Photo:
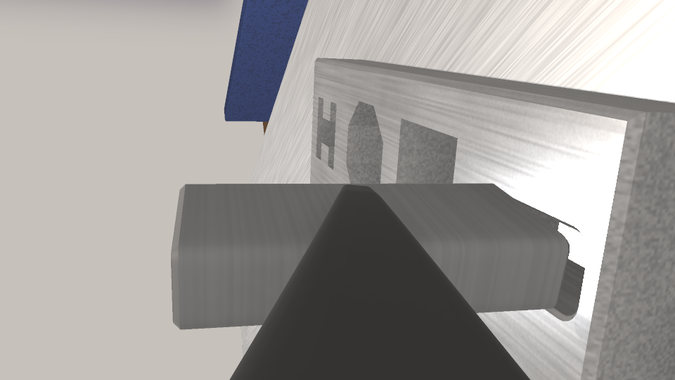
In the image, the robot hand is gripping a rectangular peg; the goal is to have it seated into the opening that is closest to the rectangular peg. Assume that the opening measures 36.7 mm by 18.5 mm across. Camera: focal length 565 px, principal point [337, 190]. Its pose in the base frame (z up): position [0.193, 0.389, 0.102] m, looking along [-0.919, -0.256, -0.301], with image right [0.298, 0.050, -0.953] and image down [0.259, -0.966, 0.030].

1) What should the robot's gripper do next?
Tilt the rectangular peg's tail end 2.1° down in the image and 4.6° towards the camera, pivoting on its tip. Twist it 5.2° counterclockwise, as seen from its tail end. Move the rectangular peg 0.2 cm down in the image and 0.4 cm away from the camera. Then push it straight in.

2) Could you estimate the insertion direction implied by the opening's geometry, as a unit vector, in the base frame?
[0.00, 0.00, -1.00]

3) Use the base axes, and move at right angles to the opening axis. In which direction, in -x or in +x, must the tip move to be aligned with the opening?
-x

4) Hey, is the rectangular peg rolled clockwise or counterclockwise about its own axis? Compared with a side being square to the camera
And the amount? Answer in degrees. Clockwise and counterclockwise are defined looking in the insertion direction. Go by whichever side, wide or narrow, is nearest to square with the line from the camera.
clockwise, 26.0°

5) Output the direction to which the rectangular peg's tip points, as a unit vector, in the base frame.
[0.09, 0.00, -1.00]
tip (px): [522, 240]
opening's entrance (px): [523, 248]
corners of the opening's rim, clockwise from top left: [485, 188], [586, 237], [571, 323], [476, 257]
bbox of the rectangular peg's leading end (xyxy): [485, 186, 571, 305]
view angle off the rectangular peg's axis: 59.4°
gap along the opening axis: 0.3 cm
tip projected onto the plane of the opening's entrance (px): [533, 239]
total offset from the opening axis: 0.4 cm
